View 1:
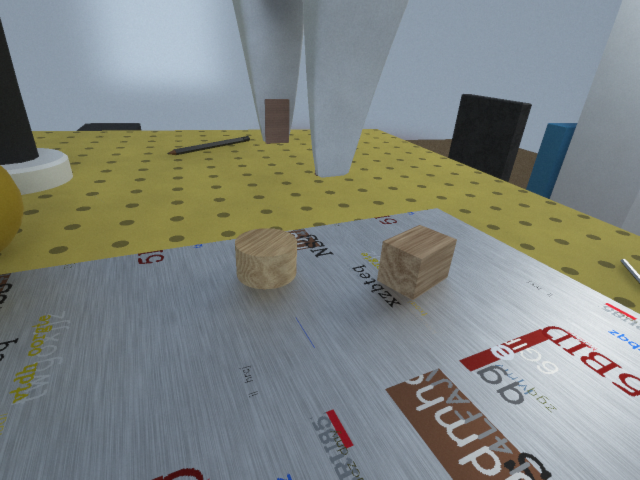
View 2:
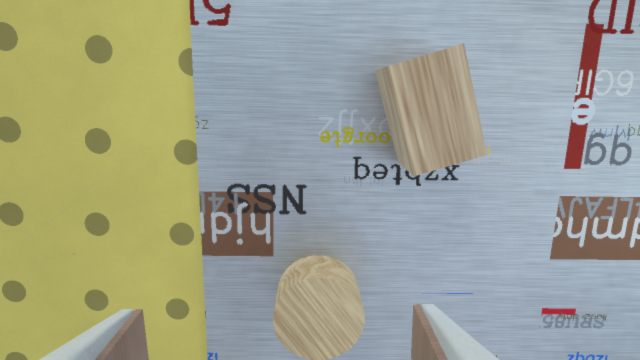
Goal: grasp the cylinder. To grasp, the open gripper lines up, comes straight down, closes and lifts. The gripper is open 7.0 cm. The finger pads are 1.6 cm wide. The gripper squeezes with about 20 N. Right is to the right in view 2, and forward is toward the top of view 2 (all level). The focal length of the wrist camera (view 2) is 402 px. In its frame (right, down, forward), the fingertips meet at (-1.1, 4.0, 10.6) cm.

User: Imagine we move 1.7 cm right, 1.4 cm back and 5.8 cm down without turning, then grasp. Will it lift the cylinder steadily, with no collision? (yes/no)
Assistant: yes

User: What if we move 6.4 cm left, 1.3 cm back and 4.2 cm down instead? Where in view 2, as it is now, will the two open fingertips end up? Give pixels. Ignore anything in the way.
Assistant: (21, 298) and (210, 295)

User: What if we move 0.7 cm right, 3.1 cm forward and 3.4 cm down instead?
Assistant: (199, 189) and (412, 186)

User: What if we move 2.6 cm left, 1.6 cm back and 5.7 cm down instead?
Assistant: (142, 287) and (313, 284)

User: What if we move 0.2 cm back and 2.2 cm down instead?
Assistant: (175, 299) and (395, 295)
